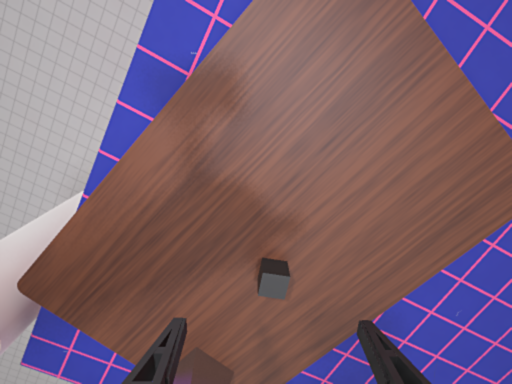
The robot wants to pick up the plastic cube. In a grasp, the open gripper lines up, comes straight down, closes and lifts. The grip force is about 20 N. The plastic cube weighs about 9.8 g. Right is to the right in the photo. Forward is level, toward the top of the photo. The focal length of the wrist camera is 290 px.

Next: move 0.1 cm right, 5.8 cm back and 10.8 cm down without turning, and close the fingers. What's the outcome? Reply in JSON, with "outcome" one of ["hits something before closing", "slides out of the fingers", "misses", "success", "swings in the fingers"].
{"outcome": "success"}

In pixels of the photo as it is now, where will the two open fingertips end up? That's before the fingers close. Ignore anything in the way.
(221, 280) and (306, 281)

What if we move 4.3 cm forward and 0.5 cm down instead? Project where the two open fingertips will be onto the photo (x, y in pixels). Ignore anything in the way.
(180, 223) and (366, 226)

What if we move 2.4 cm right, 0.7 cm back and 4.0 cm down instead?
(248, 278) and (375, 280)

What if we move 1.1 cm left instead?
(158, 324) and (329, 327)

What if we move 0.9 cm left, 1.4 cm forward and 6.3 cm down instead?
(193, 225) and (310, 228)

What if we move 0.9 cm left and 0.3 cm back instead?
(164, 330) and (333, 332)

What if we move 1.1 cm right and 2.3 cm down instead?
(220, 287) and (364, 290)

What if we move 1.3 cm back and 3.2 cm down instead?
(202, 298) and (334, 300)

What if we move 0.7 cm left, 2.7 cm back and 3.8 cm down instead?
(193, 310) and (317, 312)
